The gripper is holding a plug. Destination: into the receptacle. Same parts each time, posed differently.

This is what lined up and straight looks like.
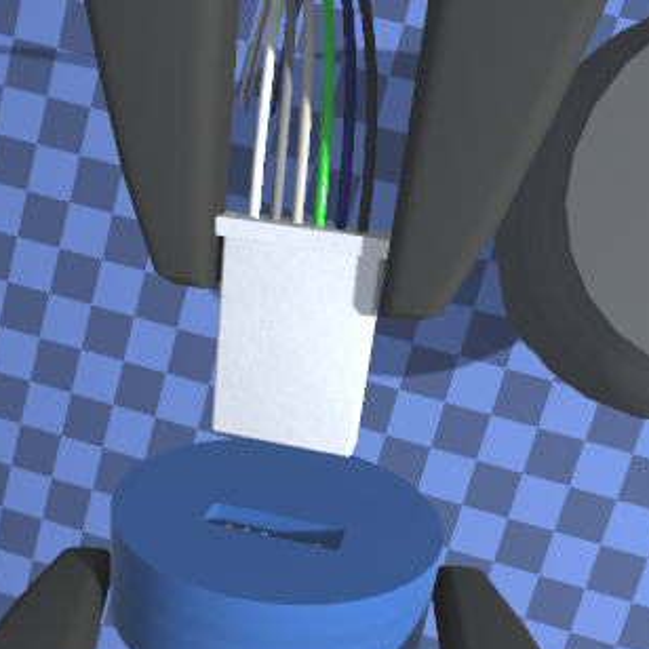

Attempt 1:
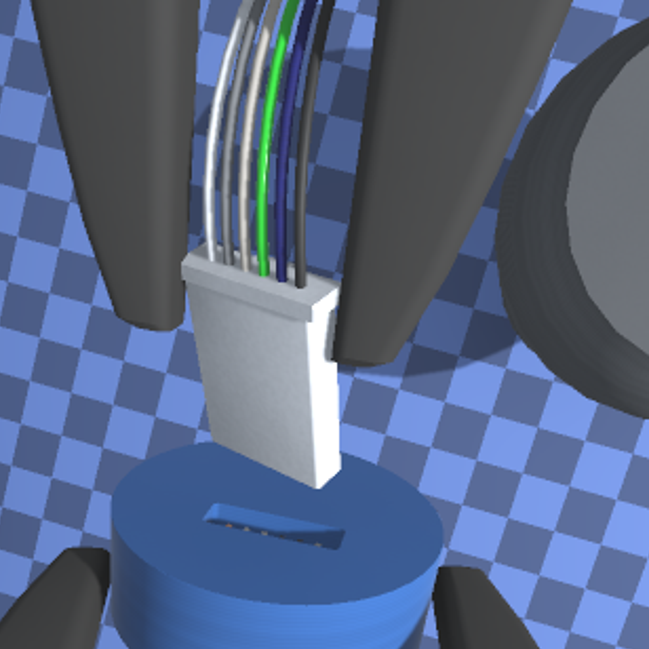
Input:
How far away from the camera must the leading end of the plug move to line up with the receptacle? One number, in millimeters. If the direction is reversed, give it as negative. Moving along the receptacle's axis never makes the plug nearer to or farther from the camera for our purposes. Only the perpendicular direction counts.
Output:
-2

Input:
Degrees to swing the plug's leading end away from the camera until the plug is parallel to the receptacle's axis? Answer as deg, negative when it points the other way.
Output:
-15

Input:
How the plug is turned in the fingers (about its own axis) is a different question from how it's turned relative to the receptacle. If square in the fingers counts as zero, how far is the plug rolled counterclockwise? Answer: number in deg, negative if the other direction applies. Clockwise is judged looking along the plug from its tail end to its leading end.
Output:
-22

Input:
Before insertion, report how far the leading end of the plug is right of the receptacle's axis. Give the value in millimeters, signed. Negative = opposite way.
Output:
-1

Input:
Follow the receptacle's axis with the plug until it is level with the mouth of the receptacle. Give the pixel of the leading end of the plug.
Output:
x=267, y=518

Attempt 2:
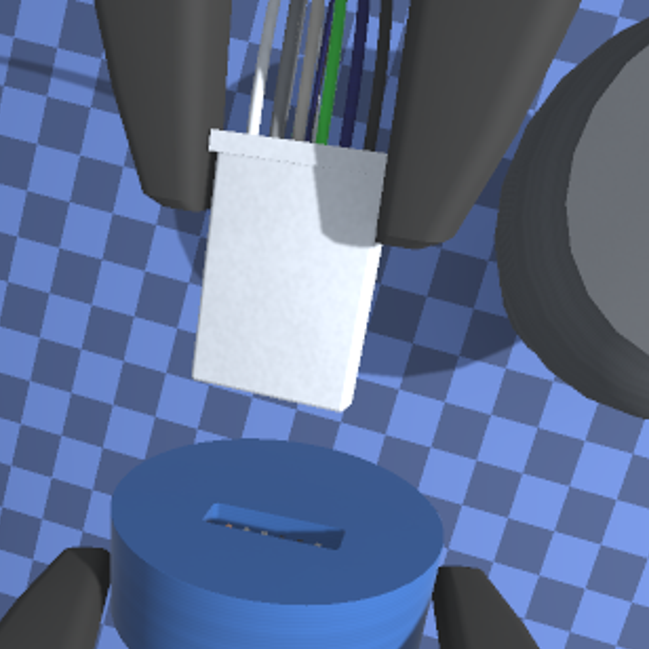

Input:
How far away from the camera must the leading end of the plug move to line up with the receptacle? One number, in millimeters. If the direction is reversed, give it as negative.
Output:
8

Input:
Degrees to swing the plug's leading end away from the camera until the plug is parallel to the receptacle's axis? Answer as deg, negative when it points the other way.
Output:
8

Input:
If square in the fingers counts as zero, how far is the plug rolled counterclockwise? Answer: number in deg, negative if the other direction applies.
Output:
6

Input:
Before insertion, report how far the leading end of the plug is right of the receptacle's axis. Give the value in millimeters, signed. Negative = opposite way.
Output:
-2

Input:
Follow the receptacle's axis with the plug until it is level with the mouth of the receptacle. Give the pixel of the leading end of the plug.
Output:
x=254, y=553

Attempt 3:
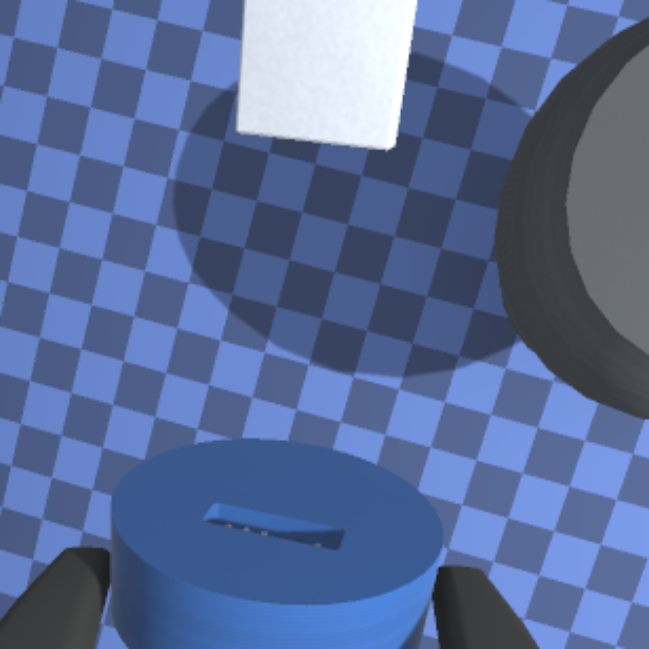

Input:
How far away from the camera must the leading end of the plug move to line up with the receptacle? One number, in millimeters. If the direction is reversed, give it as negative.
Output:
-8

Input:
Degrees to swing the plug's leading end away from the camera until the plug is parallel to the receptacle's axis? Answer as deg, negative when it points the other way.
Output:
0

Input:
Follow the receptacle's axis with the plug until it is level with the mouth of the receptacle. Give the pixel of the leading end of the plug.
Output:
x=275, y=499

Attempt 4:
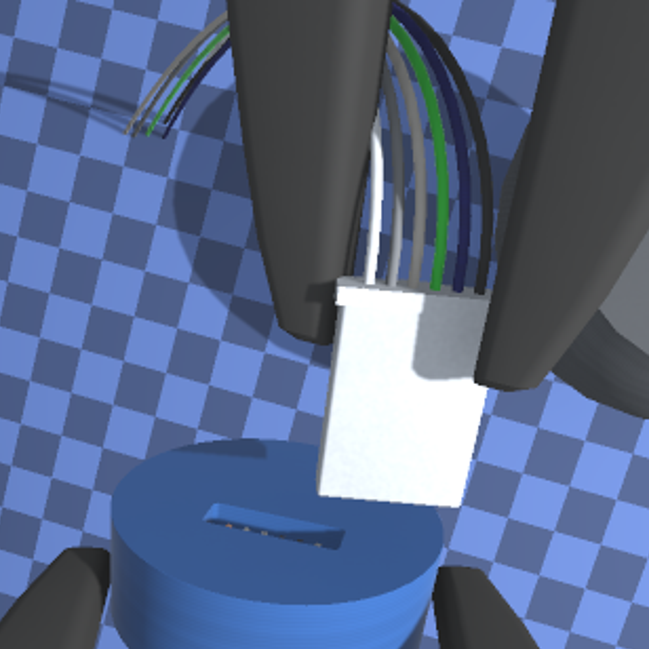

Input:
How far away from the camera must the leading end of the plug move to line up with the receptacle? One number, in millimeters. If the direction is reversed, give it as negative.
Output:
1

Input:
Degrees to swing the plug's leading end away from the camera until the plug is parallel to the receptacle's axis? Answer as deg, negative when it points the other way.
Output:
0

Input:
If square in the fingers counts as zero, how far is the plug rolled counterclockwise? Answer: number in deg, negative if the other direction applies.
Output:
28

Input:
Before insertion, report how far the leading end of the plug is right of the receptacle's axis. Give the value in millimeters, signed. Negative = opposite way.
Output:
14

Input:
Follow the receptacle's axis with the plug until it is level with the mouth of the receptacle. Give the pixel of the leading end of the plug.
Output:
x=376, y=546
